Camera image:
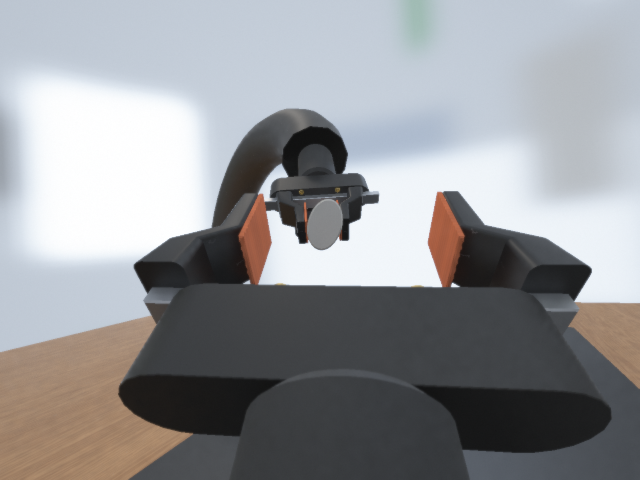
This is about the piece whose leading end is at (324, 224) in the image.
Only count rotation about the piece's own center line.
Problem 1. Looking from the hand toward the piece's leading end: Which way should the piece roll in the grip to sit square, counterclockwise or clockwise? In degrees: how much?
Clockwise, 18°
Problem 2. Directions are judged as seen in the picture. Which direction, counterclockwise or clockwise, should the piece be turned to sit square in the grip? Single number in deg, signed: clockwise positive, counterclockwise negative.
-18
